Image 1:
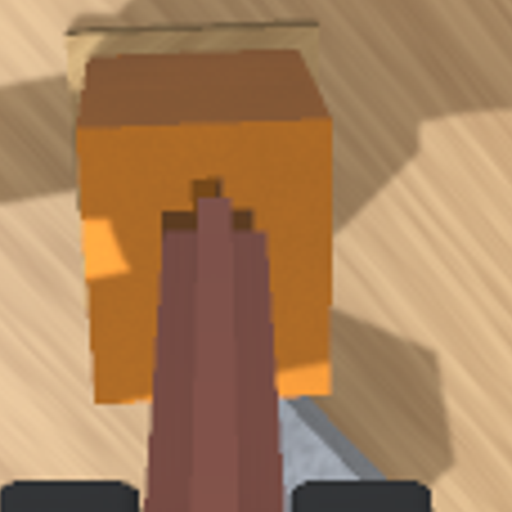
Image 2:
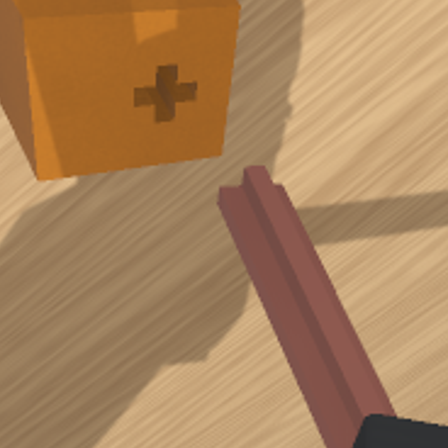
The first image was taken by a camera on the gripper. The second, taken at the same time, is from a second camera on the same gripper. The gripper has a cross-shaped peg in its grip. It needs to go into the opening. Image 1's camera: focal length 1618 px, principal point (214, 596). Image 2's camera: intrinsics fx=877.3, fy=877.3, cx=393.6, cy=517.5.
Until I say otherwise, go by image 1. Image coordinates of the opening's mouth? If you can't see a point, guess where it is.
(208, 224)
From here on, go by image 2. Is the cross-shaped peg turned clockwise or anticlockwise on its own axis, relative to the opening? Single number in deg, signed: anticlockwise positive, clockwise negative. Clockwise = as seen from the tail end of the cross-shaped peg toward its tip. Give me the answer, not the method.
-1.5
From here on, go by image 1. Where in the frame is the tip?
(214, 247)
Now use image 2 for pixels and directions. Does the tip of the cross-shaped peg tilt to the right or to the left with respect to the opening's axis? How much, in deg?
Right, 3.9°
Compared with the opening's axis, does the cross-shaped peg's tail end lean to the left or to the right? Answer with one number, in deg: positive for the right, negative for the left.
-3.9
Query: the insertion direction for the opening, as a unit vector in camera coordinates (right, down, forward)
[-0.47, -0.83, 0.31]
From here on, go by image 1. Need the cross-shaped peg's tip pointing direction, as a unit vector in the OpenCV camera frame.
[0.00, -0.56, 0.83]
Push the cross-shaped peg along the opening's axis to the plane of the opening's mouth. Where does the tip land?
(206, 187)
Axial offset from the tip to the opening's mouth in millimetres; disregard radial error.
23.5 mm
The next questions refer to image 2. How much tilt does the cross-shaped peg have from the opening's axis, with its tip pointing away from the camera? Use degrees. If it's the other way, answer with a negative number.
5.0
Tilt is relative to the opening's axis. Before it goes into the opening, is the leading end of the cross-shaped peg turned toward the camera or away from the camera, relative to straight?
away
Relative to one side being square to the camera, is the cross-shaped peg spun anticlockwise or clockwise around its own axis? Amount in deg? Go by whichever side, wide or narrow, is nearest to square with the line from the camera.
Clockwise, 28.0°
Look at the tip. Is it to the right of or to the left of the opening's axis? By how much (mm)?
Right, 3.7 mm
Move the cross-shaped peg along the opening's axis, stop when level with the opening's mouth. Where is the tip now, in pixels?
(190, 91)
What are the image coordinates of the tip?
(249, 193)
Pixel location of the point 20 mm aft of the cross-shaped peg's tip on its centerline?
(294, 287)
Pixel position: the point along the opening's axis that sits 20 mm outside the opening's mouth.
(215, 181)
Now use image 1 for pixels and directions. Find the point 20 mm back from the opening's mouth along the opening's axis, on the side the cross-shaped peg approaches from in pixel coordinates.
(215, 277)
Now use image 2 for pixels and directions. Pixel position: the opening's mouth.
(165, 94)
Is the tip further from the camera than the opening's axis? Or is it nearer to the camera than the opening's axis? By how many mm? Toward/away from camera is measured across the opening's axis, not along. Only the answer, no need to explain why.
Further, 2.0 mm
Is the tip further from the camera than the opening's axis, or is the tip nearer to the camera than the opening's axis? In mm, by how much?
Further, 2.0 mm
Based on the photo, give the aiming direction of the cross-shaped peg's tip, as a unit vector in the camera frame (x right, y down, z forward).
[-0.39, -0.84, 0.39]
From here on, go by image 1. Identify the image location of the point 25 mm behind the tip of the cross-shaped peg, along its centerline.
(214, 357)
